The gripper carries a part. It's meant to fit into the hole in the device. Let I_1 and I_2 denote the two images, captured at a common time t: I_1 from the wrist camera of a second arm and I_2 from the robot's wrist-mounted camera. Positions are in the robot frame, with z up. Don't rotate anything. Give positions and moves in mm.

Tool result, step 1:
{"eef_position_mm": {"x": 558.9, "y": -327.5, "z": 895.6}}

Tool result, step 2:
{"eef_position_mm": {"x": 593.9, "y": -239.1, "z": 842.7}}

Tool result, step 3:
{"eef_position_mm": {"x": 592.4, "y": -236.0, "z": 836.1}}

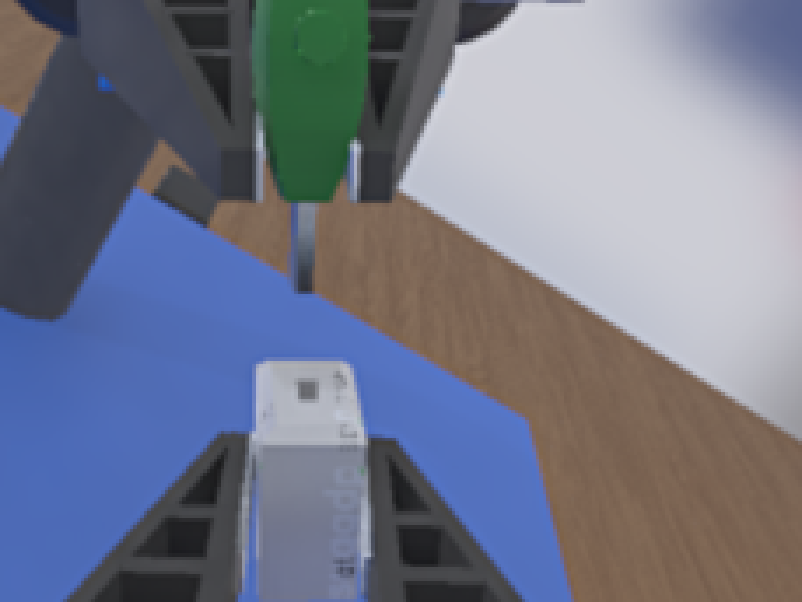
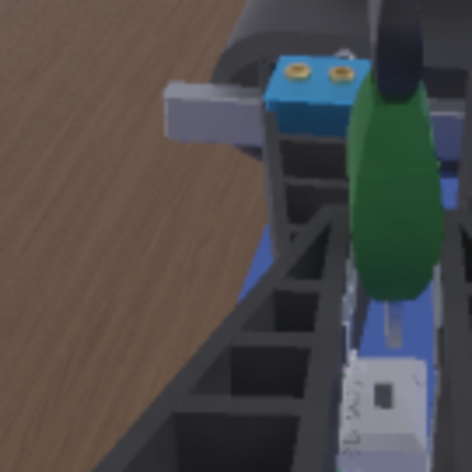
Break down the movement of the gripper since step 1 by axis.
{"x": 33.5, "y": 91.5, "z": -59.5}
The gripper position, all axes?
{"x": 592.4, "y": -236.0, "z": 836.1}
